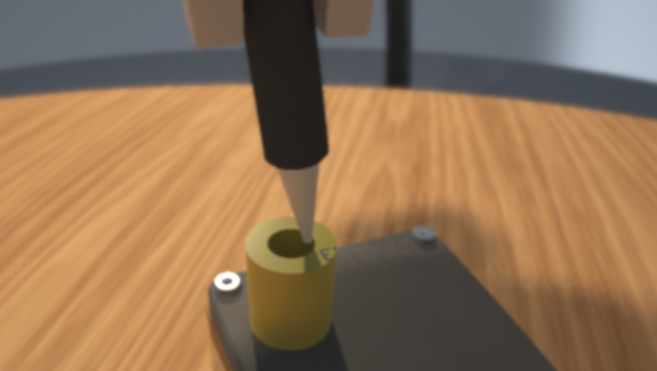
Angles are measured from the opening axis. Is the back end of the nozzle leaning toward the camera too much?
No
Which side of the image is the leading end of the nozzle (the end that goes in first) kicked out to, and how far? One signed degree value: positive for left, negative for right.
-7°
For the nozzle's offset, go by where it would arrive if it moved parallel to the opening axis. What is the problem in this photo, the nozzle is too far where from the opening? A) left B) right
B
